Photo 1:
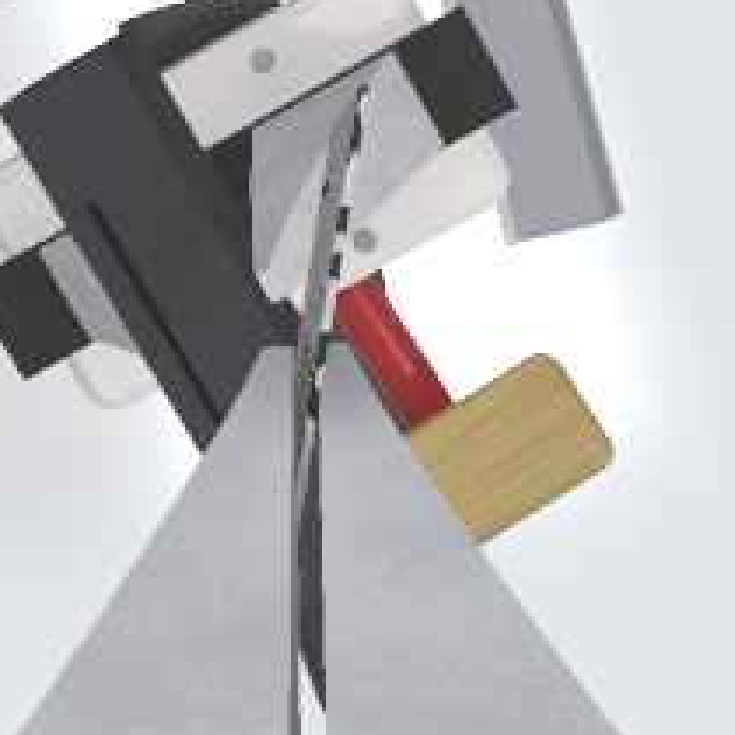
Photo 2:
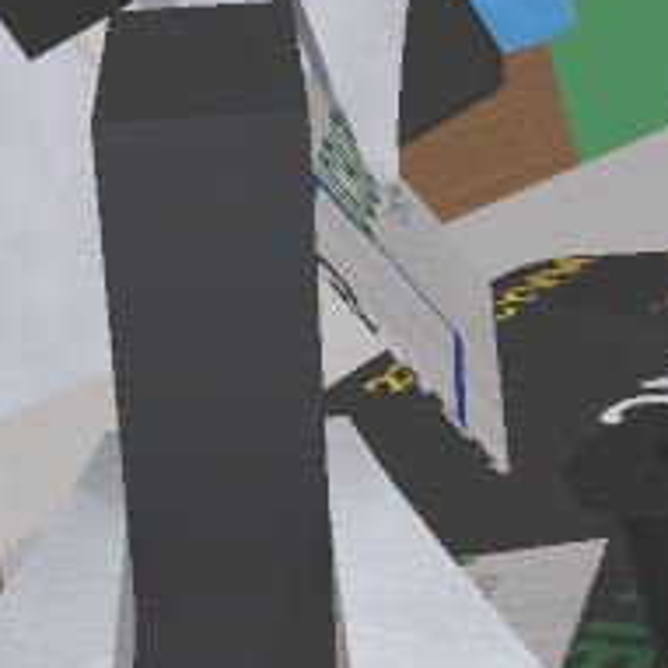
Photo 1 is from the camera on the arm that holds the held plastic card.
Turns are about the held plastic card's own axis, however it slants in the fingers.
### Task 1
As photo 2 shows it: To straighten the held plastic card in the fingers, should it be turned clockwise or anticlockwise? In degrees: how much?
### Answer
12 degrees clockwise
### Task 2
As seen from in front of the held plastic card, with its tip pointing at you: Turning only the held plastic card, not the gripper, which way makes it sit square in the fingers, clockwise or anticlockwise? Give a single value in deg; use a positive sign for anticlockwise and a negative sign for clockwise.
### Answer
-12
